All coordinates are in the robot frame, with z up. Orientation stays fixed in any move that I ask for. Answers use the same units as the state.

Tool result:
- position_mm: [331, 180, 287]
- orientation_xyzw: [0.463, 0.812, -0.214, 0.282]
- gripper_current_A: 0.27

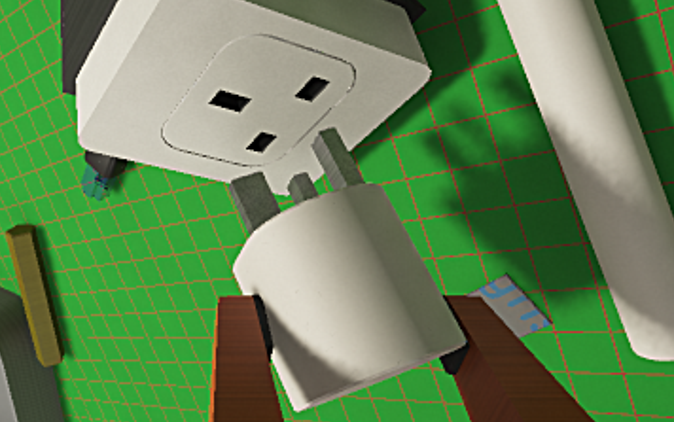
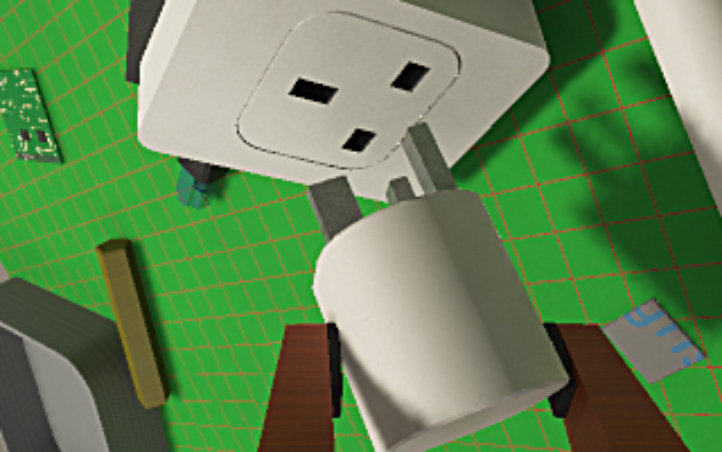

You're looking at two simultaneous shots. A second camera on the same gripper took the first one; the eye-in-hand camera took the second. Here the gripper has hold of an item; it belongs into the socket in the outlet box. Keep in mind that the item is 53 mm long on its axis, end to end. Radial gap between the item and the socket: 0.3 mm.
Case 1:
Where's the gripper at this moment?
[331, 180, 287]

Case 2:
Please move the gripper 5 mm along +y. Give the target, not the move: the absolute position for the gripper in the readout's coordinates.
[331, 185, 287]
